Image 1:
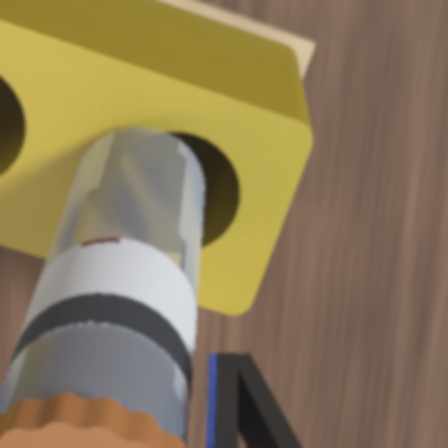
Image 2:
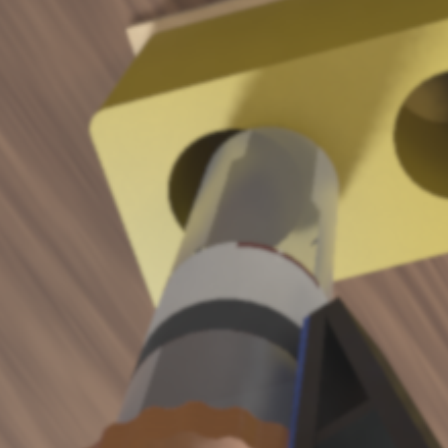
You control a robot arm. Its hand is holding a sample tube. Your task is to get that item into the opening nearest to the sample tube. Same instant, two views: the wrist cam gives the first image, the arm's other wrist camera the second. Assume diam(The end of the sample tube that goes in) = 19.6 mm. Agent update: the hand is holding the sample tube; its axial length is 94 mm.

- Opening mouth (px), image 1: (176, 193)
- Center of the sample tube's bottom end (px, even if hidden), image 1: (140, 185)
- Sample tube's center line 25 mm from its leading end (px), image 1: (128, 246)
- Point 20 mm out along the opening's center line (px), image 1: (170, 240)
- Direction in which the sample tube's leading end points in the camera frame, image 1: [-0.04, -0.39, 0.92]
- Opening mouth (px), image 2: (236, 193)
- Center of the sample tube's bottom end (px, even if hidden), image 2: (272, 189)
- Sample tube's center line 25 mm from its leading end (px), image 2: (259, 252)
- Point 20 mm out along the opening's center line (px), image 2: (222, 242)
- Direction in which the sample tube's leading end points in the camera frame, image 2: [-0.04, -0.39, 0.92]
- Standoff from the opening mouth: 1.9 mm
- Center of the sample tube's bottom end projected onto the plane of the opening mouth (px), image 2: (273, 185)
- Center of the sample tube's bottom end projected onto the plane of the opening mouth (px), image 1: (141, 181)

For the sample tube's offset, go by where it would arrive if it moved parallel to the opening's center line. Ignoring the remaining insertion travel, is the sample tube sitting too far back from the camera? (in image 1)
No.

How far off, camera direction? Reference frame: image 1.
1.0 mm too close to the camera.

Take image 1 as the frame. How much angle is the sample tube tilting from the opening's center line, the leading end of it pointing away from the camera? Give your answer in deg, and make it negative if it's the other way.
0

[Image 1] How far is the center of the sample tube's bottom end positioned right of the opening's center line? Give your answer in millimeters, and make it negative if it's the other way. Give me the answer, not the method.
-5.6
